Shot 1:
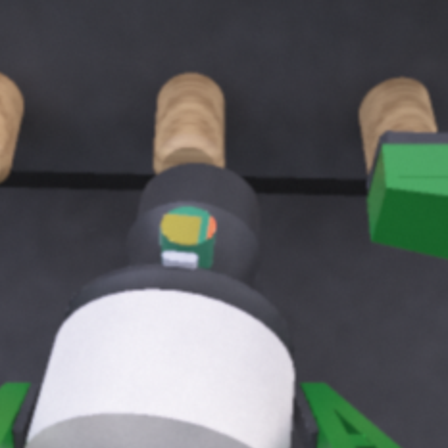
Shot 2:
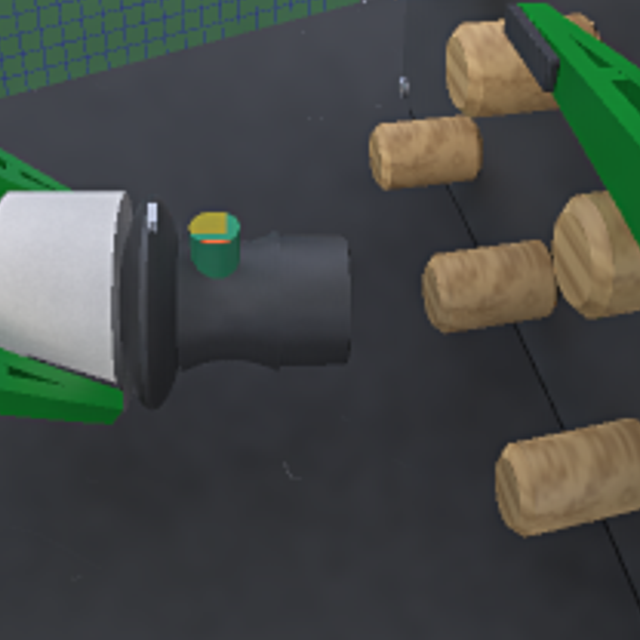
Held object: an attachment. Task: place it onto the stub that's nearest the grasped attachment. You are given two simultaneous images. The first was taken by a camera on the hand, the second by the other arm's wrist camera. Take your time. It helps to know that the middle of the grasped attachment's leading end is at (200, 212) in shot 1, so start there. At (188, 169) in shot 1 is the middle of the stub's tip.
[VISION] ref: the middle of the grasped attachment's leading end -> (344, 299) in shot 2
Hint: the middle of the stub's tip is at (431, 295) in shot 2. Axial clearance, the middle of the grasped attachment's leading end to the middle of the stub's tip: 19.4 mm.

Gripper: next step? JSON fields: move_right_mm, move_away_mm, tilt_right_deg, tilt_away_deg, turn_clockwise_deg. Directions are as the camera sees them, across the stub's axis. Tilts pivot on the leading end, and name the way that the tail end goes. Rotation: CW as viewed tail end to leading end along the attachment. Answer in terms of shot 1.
{"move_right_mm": -2.9, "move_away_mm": 4.8, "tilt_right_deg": 6, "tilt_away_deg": 1, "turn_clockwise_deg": 0}

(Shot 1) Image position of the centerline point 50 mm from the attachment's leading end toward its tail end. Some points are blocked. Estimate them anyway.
(167, 400)

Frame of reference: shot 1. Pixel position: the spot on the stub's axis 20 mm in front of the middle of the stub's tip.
(186, 230)

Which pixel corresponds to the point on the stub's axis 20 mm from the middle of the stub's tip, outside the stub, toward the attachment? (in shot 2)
(338, 307)

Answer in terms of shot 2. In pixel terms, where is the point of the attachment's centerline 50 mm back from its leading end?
(94, 301)

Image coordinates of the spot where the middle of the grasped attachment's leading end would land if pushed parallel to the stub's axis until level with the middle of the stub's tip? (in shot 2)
(437, 287)

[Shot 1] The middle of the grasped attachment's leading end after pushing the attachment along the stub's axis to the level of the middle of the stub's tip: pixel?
(201, 153)

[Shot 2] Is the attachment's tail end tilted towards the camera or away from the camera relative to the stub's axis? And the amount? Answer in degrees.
Away, 3 degrees
